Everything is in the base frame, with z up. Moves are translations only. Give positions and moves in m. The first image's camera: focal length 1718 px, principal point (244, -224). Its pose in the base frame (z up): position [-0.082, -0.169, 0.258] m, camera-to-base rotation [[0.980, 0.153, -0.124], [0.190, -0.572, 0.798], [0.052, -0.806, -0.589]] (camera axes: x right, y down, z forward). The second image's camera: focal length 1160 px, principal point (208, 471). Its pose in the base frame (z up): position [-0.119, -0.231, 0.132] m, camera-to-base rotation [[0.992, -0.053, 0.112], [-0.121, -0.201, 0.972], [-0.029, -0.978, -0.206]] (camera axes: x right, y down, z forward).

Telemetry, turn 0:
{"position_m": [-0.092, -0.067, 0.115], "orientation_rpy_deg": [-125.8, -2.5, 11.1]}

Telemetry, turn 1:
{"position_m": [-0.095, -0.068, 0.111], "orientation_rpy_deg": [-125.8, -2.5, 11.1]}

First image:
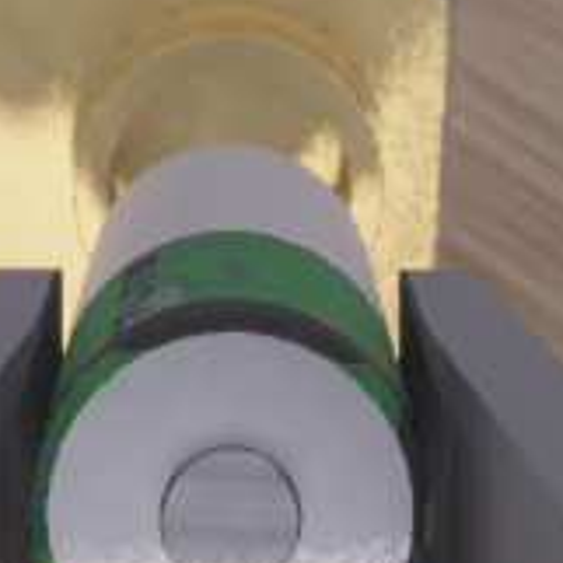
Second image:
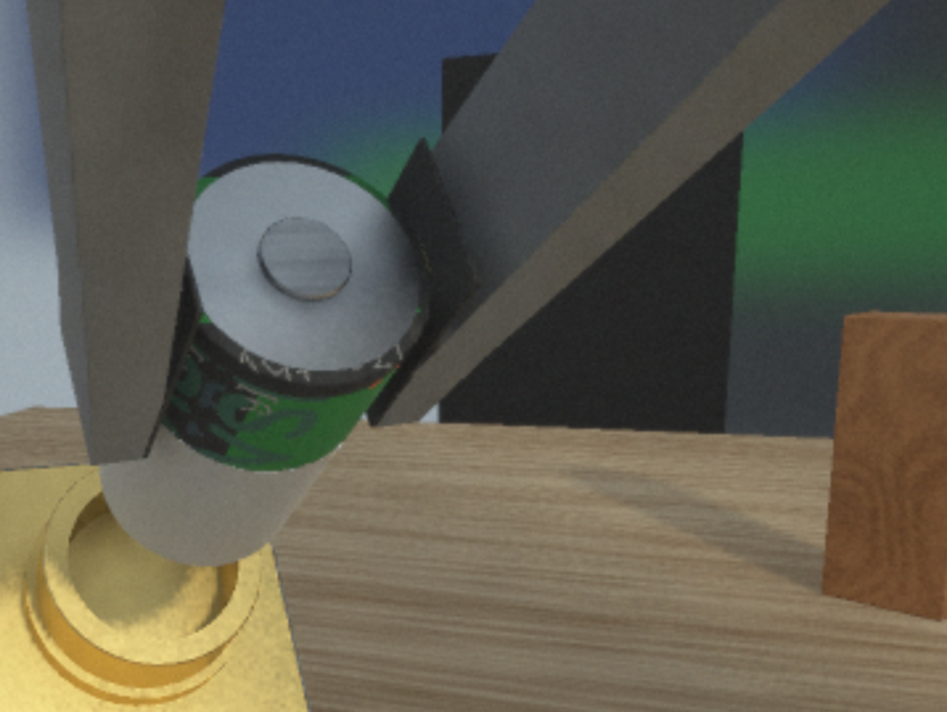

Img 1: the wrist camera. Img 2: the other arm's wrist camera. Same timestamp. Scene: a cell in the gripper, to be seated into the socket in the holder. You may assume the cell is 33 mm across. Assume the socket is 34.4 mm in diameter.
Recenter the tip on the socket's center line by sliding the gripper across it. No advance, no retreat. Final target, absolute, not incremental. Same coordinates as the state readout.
[-0.095, -0.068, 0.112]
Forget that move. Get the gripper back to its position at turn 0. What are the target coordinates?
[-0.092, -0.067, 0.115]
